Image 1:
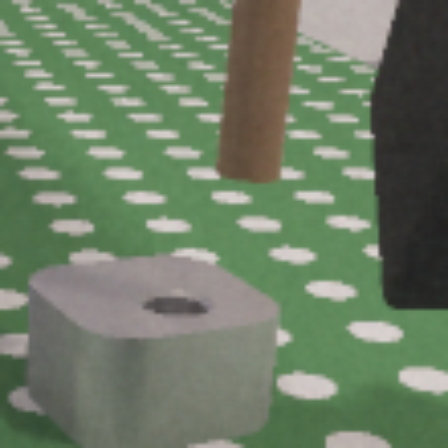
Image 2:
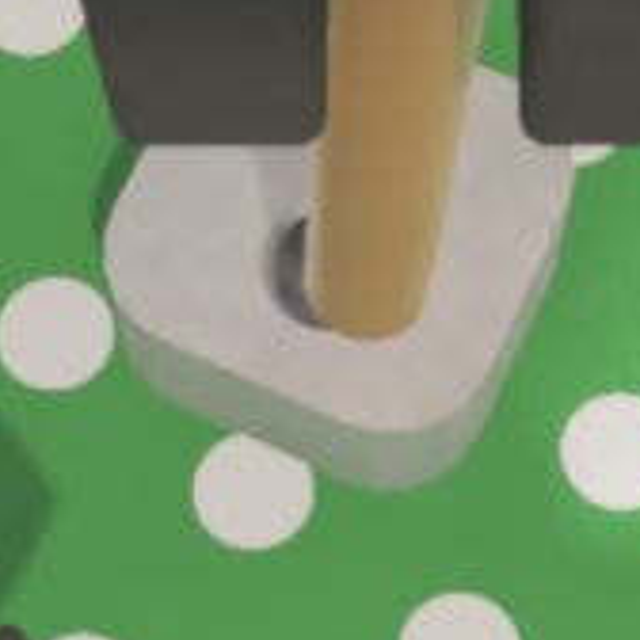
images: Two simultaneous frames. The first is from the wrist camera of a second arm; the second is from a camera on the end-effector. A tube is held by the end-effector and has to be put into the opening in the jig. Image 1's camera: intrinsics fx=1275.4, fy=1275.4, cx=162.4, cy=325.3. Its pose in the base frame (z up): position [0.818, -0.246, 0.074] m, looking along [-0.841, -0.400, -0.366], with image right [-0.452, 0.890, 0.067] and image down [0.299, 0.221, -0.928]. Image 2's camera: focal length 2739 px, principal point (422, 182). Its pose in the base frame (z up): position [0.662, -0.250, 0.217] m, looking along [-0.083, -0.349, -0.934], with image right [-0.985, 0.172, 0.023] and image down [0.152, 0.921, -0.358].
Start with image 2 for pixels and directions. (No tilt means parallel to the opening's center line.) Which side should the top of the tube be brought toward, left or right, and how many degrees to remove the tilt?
Left, 2°
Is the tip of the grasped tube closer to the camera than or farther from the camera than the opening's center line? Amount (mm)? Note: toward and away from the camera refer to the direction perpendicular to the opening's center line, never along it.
Closer, 9 mm
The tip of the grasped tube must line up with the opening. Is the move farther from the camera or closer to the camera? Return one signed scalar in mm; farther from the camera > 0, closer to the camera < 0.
9
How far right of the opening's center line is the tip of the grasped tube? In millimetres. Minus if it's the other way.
3
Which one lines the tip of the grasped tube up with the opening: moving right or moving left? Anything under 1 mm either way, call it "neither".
Left
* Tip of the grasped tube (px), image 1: (247, 174)
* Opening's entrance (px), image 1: (175, 302)
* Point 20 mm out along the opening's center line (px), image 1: (185, 175)
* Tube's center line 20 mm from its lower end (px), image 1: (263, 35)
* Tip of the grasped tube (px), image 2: (368, 280)
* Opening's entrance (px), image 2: (331, 262)
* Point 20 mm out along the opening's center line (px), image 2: (329, 174)
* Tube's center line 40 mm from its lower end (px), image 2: (395, 64)
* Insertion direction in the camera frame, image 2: [-0.02, 0.36, 0.93]
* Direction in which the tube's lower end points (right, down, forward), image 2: [-0.06, 0.36, 0.93]
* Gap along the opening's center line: 22 mm
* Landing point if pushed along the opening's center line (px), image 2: (367, 367)
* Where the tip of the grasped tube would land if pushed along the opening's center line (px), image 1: (234, 312)
